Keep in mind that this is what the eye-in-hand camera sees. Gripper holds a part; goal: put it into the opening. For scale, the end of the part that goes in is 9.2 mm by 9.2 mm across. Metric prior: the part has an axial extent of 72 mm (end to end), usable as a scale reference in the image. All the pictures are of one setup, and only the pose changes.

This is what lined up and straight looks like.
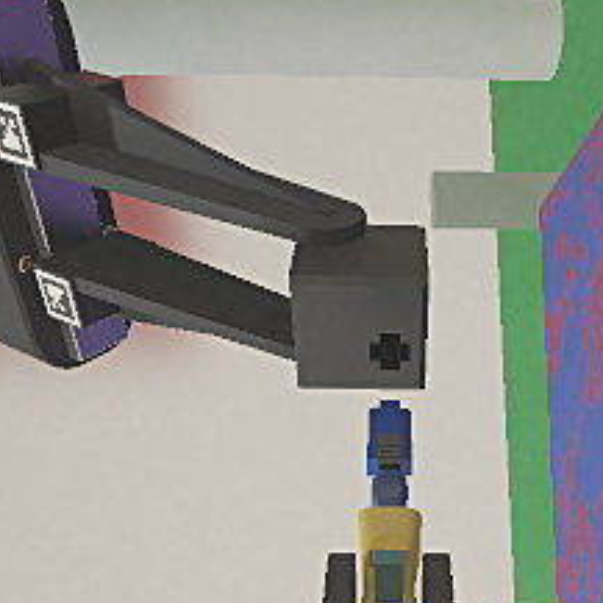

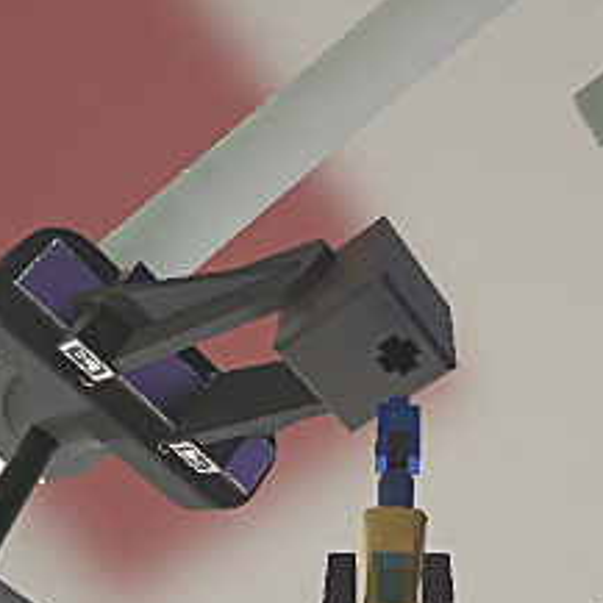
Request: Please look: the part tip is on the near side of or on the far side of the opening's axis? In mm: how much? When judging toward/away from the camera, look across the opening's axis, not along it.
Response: 2.7 mm to the far side
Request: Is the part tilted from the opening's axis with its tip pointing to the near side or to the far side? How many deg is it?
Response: 1 degree to the near side
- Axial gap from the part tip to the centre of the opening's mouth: 19.2 mm

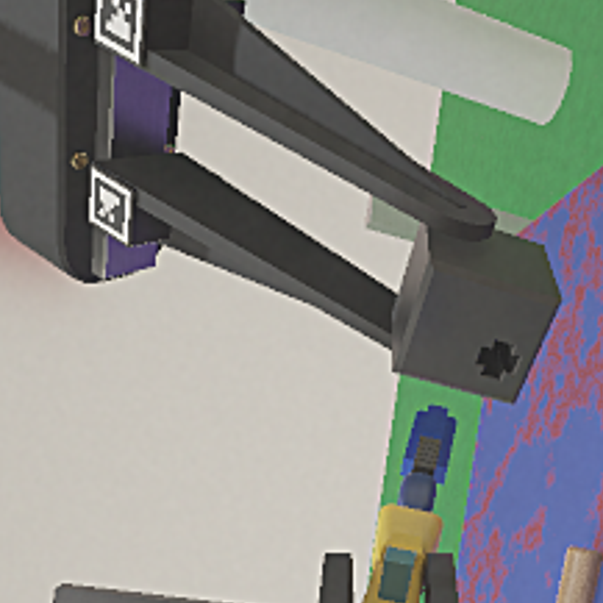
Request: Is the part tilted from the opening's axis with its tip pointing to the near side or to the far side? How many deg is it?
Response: 3 degrees to the far side
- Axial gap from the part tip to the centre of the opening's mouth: 23.4 mm

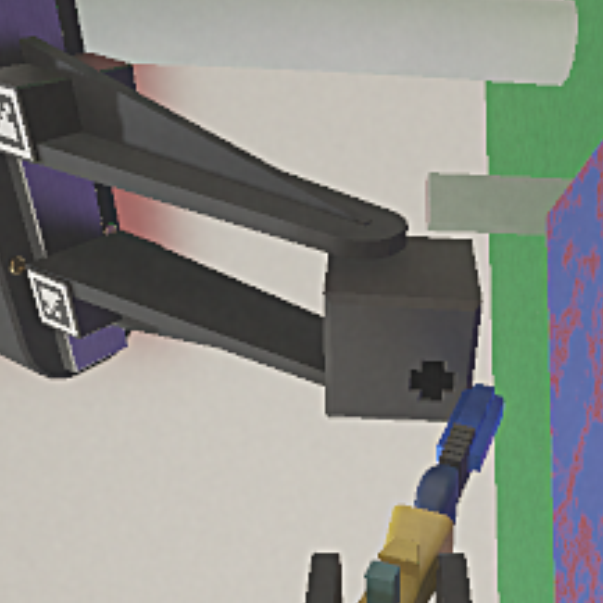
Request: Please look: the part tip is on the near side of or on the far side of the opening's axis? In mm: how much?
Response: 1.9 mm to the far side
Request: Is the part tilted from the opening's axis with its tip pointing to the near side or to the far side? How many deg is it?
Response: 5 degrees to the near side
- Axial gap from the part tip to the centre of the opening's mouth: 6.4 mm

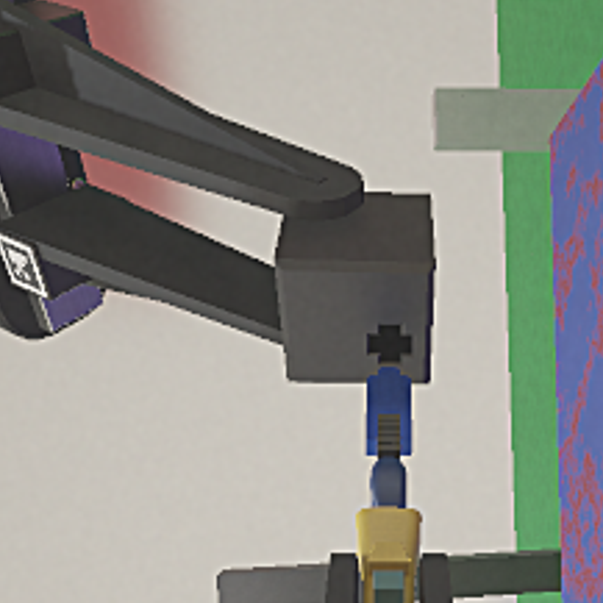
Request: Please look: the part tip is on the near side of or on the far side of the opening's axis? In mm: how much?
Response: 2.7 mm to the far side
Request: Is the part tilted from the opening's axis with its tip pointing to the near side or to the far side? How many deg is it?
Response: 5 degrees to the near side
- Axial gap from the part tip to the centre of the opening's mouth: 9.5 mm

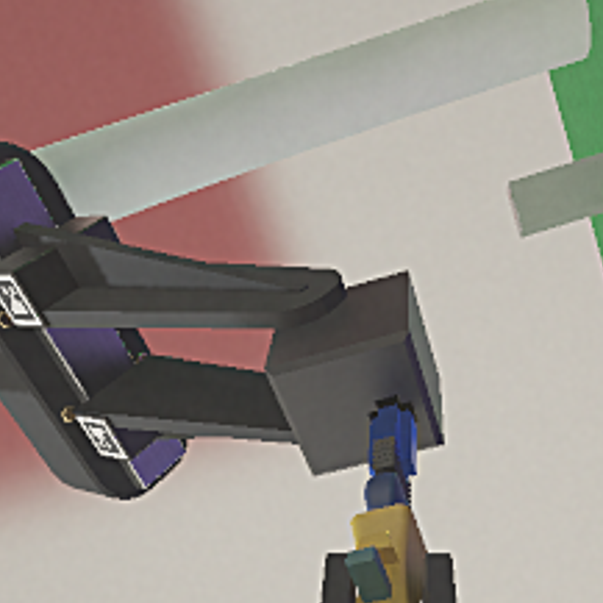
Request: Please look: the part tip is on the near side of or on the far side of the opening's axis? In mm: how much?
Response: 0.0 mm
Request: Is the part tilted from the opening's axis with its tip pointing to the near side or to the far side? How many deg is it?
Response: 0 degrees
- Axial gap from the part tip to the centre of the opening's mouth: 1.5 mm

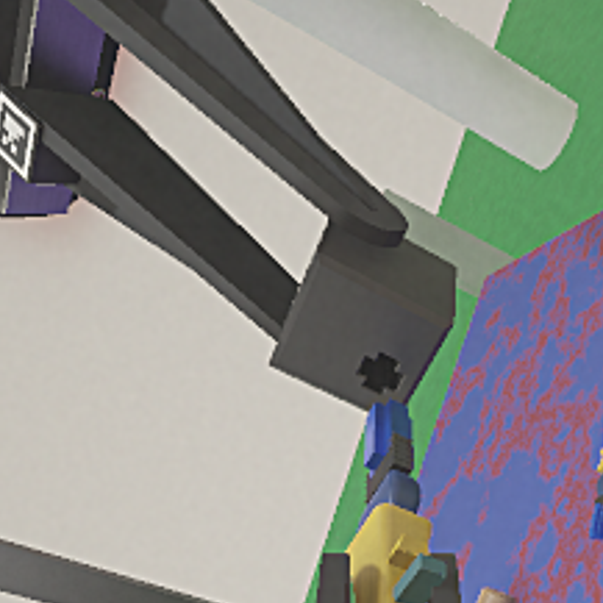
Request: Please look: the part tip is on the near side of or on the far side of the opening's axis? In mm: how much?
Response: 3.5 mm to the far side
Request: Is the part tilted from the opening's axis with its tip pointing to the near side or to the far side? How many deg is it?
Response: 1 degree to the near side
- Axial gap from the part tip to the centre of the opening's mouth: 10.5 mm

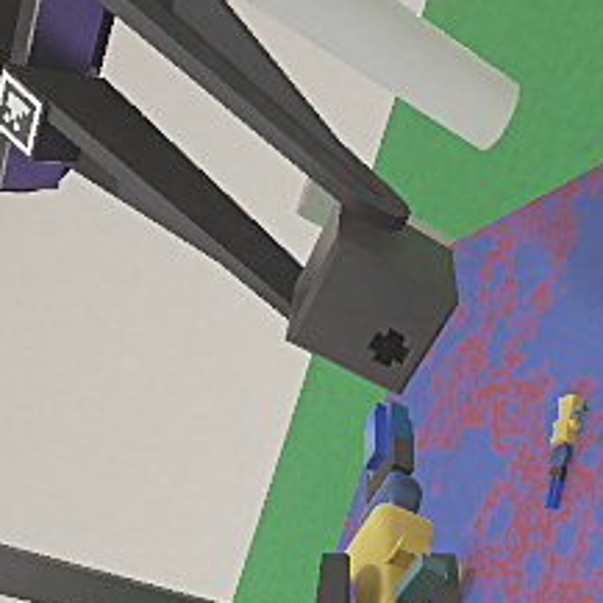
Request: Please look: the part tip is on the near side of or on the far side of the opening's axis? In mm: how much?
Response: 0.0 mm
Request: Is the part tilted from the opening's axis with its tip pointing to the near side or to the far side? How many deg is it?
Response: 0 degrees
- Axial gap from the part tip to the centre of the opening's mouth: 30.0 mm
